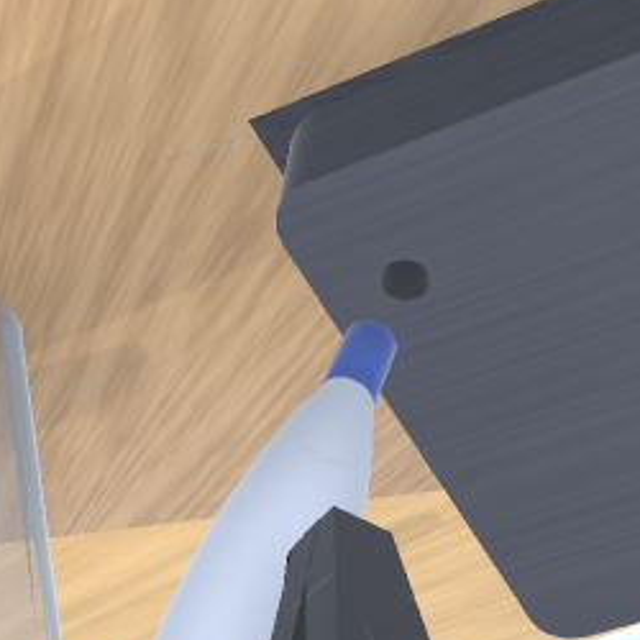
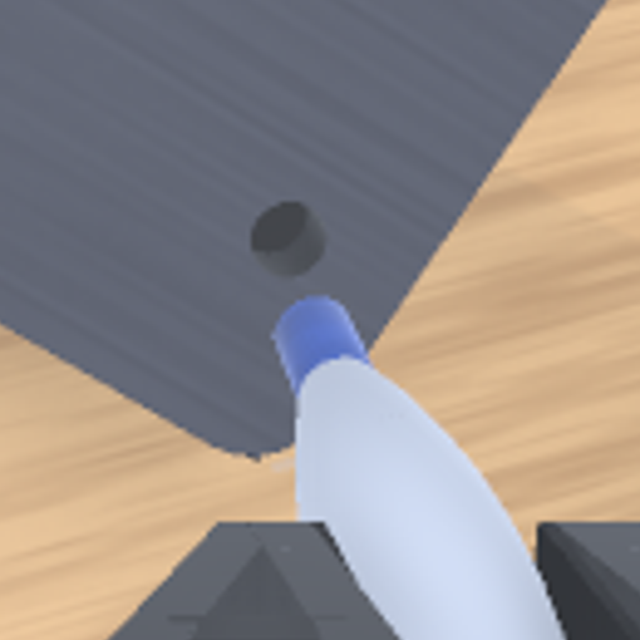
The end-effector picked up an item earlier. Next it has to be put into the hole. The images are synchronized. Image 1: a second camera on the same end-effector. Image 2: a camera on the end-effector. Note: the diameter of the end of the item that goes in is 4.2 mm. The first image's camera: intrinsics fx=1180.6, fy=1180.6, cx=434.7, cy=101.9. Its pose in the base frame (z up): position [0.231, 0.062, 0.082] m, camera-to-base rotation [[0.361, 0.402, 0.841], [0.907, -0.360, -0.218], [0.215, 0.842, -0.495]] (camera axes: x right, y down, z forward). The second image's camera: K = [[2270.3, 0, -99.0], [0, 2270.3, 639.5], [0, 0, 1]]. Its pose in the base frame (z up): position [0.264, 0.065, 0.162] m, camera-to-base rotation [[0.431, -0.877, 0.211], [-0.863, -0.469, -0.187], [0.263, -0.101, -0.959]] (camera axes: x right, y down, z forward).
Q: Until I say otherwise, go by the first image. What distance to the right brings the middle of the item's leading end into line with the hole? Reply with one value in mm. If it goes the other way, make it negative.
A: 2.5

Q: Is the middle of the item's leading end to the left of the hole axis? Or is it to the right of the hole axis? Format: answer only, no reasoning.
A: left

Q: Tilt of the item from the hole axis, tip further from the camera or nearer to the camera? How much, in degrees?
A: 4 deg further

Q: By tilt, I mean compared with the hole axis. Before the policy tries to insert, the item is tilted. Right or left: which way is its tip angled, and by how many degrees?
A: Right, 12 degrees

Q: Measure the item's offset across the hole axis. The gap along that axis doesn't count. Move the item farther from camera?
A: Yes
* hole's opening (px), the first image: (405, 280)
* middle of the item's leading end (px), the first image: (371, 341)
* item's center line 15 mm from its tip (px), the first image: (313, 475)
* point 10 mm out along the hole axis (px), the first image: (402, 361)
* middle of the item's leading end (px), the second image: (312, 331)
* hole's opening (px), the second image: (288, 240)
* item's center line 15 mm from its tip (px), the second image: (372, 469)
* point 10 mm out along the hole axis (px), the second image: (318, 278)
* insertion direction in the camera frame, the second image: [0.00, -0.37, 0.93]
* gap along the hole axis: 9.6 mm
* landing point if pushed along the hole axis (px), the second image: (284, 290)
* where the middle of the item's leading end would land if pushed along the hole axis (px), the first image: (376, 264)
